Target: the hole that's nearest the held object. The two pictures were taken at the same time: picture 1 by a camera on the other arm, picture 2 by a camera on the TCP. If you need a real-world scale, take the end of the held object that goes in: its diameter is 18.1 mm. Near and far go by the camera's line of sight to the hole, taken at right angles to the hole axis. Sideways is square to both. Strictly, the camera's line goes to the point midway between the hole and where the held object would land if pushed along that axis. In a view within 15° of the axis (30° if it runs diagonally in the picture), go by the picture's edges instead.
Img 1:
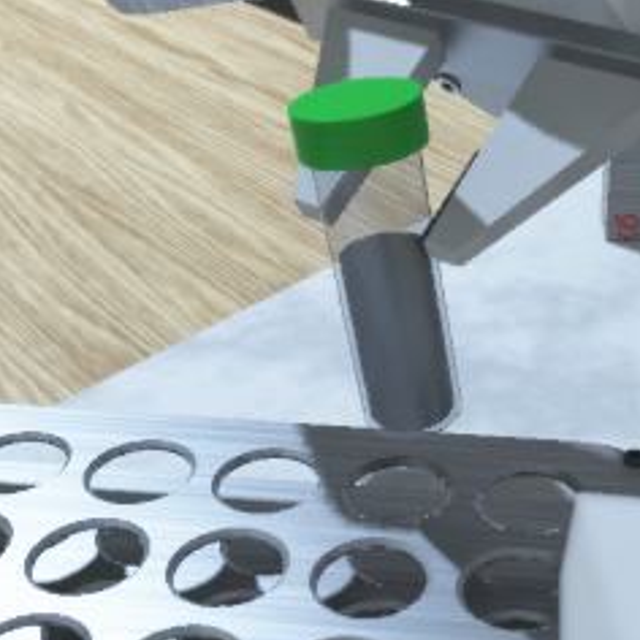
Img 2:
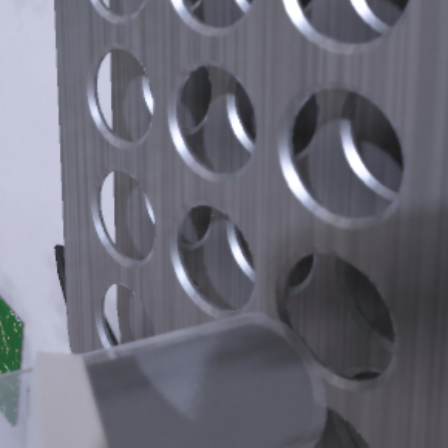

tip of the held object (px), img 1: [414, 415]
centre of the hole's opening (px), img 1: [398, 488]
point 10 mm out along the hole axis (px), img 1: [396, 444]
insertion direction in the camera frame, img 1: [-0.01, 0.87, 0.49]
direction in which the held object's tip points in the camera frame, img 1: [0.12, 0.87, 0.48]
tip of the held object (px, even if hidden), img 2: [274, 380]
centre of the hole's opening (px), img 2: [332, 318]
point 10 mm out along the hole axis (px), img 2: [285, 339]
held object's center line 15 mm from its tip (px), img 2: [191, 407]
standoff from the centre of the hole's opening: 15.0 mm
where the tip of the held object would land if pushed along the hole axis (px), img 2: [346, 345]
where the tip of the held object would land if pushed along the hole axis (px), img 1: [416, 481]

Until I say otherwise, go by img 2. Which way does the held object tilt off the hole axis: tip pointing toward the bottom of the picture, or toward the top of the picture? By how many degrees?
5 deg down

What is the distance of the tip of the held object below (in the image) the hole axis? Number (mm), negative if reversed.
3.9

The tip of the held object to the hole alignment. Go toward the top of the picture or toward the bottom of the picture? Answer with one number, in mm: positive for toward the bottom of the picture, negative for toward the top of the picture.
-3.9

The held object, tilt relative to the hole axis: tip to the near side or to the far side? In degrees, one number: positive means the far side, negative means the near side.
5

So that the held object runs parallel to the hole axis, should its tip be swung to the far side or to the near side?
near side
